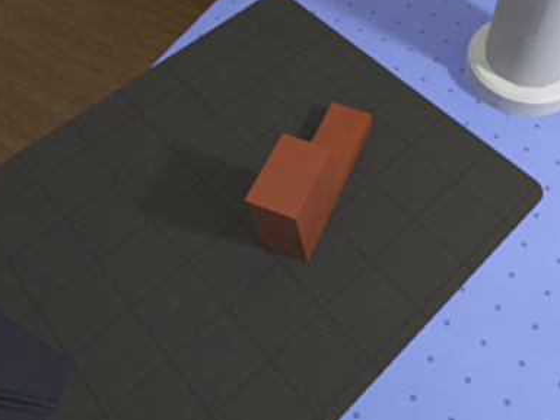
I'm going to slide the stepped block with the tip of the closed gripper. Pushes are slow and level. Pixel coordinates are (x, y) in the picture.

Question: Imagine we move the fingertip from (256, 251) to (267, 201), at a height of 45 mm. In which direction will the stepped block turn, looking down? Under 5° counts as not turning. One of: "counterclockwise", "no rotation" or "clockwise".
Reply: clockwise
